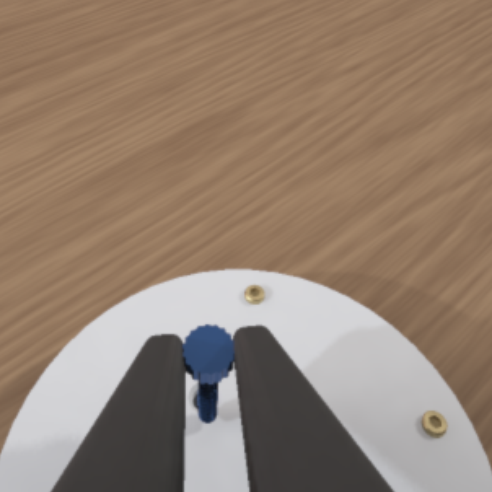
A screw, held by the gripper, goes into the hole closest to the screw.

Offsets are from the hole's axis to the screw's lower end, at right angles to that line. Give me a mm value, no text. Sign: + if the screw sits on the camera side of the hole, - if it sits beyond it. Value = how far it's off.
4.7
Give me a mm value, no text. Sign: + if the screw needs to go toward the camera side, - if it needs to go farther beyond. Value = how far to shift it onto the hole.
-4.7
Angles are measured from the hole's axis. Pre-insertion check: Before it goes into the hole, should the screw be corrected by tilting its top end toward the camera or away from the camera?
Its top end should be tilted 2° away from the camera.
